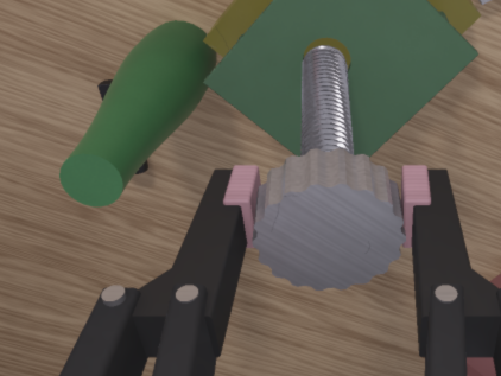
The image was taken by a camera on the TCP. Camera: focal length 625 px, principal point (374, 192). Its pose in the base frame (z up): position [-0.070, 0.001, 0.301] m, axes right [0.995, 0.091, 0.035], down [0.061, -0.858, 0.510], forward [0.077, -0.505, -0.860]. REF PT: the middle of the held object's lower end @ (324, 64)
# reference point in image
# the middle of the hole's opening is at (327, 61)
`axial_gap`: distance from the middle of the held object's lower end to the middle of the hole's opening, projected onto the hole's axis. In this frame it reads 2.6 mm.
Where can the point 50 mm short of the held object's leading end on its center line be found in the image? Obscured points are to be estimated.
(327, 150)

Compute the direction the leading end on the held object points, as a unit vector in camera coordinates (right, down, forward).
[-0.08, -0.66, 0.75]

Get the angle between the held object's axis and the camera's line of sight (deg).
30°

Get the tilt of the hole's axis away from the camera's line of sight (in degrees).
19°

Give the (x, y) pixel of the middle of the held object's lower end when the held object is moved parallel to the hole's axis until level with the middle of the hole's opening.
(324, 62)

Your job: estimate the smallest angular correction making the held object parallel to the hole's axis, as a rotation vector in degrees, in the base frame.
[-11, -3, 0]

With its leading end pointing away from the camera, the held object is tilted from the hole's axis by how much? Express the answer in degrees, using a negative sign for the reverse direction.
-10

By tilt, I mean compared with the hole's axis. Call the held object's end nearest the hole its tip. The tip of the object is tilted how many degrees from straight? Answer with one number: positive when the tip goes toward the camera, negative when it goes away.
+10°

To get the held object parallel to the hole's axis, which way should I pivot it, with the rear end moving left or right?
left

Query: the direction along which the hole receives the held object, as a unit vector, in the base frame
[0.00, 0.00, -1.00]

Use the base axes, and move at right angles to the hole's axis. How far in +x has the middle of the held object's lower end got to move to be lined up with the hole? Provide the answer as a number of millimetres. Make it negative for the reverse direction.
0.8
